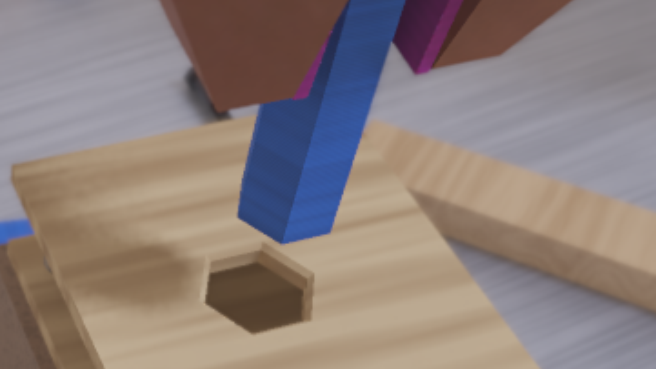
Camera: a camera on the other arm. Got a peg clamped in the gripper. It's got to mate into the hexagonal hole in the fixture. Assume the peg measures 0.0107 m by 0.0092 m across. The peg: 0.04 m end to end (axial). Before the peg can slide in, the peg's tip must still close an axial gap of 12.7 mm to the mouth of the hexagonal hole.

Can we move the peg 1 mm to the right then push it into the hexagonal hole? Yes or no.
No. That move goes the wrong way. Move the peg 1 mm to the left. Then slide it straight in.
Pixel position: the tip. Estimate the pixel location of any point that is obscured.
(284, 209)
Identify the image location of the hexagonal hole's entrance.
(257, 286)
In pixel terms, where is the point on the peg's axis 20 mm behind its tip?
(327, 52)
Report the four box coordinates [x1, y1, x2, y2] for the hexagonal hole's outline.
[206, 247, 308, 328]
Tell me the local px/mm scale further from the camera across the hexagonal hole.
6.8
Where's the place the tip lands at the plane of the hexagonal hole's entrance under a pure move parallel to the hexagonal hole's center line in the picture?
(261, 291)
